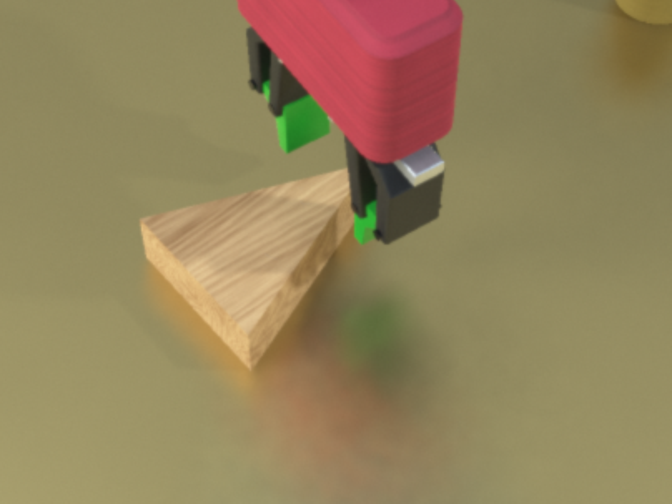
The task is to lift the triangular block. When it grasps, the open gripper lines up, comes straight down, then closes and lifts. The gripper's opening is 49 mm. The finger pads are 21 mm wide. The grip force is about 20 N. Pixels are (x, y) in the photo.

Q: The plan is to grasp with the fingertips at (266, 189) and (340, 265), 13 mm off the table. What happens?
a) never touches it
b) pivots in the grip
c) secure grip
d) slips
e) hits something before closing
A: c
